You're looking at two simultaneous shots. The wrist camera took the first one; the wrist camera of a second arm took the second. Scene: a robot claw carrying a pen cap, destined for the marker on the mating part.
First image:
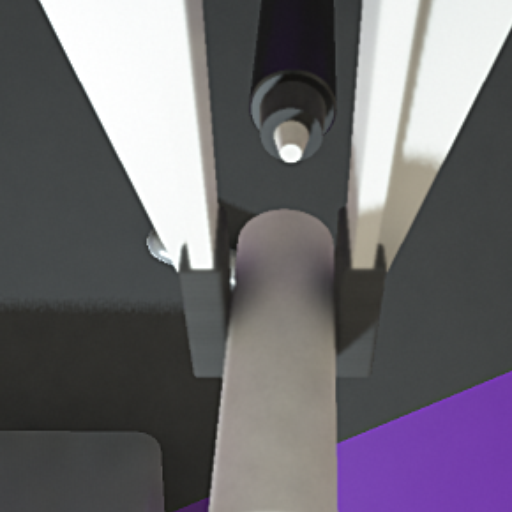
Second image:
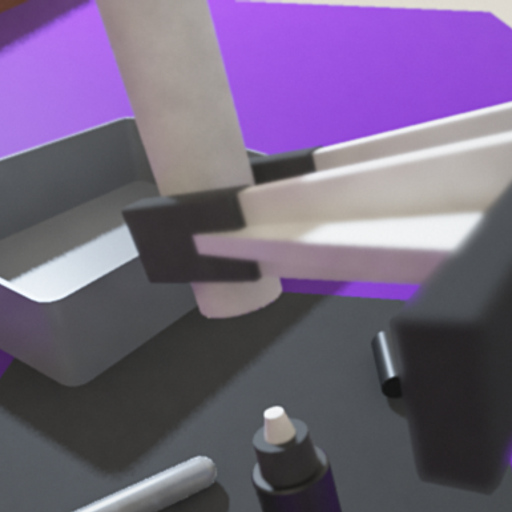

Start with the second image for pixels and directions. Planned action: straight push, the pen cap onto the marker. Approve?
Yes. It's lined up and straight, so slide it straight on.
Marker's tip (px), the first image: [290, 153]
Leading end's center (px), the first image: [285, 244]
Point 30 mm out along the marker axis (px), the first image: [286, 254]
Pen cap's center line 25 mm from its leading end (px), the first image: [280, 354]
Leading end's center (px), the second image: [241, 300]
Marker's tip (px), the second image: [273, 412]
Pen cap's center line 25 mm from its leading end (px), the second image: [203, 173]
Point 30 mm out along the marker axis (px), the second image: [237, 288]
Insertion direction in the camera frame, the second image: [0.22, 0.85, 0.48]
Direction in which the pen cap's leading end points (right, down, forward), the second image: [0.23, 0.85, 0.47]
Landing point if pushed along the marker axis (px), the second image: [274, 412]
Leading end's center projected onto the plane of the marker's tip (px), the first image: [289, 153]
